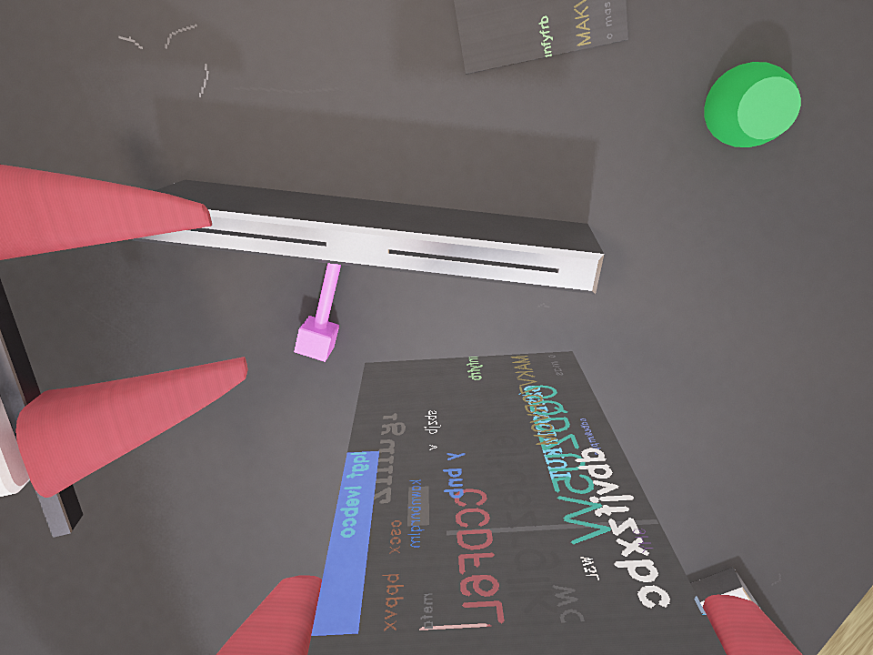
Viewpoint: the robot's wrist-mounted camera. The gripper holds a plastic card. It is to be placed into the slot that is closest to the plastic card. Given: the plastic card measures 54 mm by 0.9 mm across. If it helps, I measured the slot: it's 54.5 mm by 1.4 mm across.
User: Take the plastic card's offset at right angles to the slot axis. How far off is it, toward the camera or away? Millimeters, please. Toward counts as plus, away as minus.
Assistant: -12.5 mm
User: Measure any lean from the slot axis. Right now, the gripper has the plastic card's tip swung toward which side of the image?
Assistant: Left
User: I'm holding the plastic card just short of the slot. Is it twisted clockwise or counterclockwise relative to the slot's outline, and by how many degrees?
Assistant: Counterclockwise, 8 degrees.
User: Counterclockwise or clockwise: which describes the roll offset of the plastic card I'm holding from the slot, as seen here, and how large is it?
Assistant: Counterclockwise, 8°.
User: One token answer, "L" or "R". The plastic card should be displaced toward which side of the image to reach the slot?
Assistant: L
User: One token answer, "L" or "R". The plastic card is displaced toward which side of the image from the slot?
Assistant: R
